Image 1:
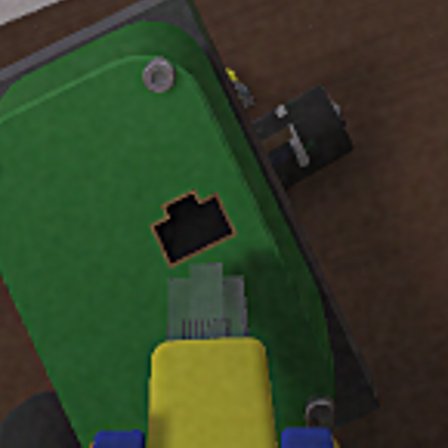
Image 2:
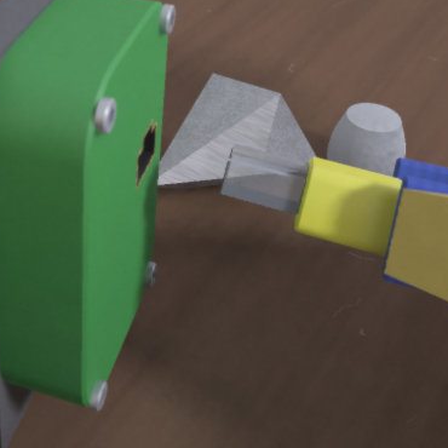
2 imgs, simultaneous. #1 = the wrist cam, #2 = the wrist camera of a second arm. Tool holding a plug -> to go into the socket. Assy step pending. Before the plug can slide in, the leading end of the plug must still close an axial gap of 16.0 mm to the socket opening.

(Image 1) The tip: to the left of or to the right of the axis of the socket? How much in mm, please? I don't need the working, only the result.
Right, 2.5 mm

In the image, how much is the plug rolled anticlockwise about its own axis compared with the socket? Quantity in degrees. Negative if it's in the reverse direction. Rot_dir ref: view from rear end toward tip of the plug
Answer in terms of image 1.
-26

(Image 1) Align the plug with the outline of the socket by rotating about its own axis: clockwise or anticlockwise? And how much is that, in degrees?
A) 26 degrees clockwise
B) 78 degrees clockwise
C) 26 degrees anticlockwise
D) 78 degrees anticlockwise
C

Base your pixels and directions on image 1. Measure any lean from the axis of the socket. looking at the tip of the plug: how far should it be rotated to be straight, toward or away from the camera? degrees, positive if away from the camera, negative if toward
+3°

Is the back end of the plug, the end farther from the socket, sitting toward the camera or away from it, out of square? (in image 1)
Away from it

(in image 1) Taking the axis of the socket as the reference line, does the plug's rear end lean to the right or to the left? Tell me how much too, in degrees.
Right, 3 degrees
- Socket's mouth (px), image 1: (193, 229)
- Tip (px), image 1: (205, 296)
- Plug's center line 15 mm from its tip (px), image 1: (208, 381)
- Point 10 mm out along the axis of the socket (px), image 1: (191, 268)
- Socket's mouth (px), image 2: (146, 154)
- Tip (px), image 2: (226, 171)
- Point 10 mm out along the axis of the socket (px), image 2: (195, 165)
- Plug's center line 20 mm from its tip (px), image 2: (328, 199)
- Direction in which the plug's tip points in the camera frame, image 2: [-0.94, -0.24, 0.23]
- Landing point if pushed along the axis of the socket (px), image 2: (149, 154)
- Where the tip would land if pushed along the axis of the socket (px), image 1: (207, 231)
